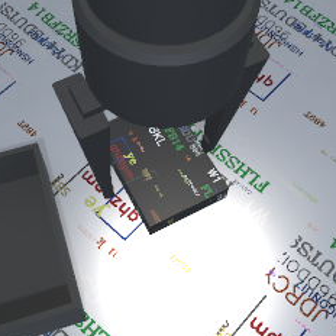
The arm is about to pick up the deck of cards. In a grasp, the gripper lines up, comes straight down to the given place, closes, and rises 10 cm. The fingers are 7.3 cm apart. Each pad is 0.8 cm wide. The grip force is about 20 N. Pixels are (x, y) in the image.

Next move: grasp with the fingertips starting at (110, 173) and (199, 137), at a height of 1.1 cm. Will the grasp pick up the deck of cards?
Yes
